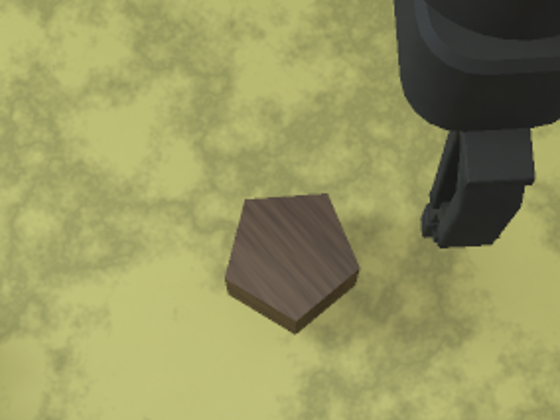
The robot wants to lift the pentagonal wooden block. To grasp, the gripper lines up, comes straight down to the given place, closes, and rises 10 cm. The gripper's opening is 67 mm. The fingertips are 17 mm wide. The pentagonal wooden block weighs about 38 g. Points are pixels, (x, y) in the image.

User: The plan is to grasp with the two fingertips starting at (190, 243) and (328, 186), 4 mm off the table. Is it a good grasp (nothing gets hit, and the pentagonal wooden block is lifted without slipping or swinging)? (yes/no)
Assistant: no
